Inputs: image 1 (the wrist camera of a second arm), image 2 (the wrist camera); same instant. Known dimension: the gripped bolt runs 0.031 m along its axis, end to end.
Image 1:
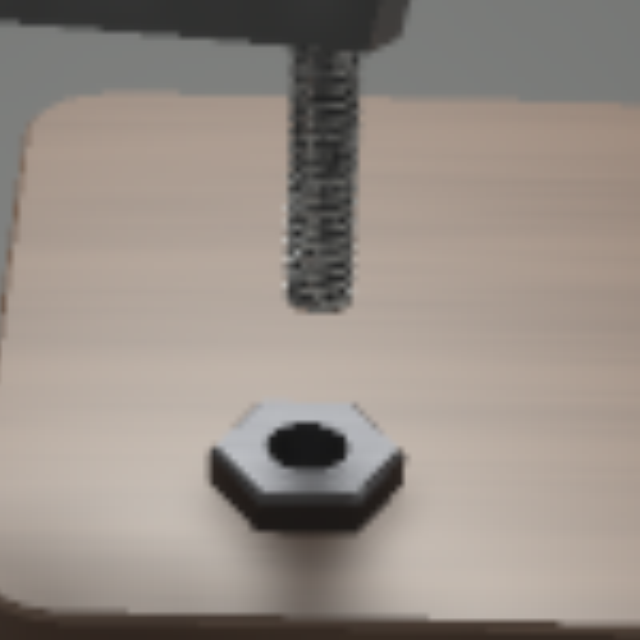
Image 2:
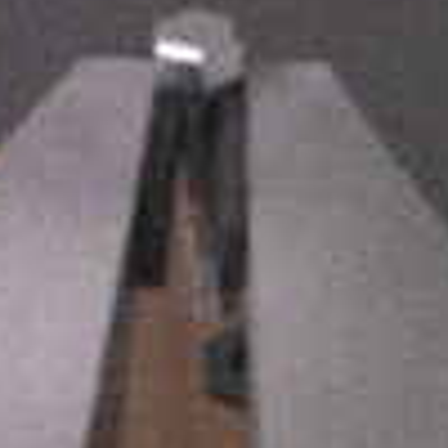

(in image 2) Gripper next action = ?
Swing the gripped bolt's upper end 3.6° right, pivoting on its bottom. Move the gripped bolt 3.5 mm right. Then guide it straight in.
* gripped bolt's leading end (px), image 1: [318, 299]
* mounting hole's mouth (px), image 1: [307, 446]
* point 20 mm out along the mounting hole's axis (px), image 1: [315, 135]
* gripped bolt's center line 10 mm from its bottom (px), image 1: [323, 137]
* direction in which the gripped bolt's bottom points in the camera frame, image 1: [0.05, 0.78, 0.62]
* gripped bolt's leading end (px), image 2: [217, 306]
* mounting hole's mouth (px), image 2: [254, 357]
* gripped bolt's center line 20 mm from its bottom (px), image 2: [204, 144]
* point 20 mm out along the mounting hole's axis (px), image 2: [261, 212]
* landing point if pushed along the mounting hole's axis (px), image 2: [217, 357]
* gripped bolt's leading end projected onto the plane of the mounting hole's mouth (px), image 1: [315, 411]
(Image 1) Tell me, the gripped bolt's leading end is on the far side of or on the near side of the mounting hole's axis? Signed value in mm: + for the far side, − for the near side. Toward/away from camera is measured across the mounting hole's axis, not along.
3.5
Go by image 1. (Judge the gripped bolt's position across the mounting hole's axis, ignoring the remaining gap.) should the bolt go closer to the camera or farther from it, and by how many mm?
closer to the camera, 3.5 mm
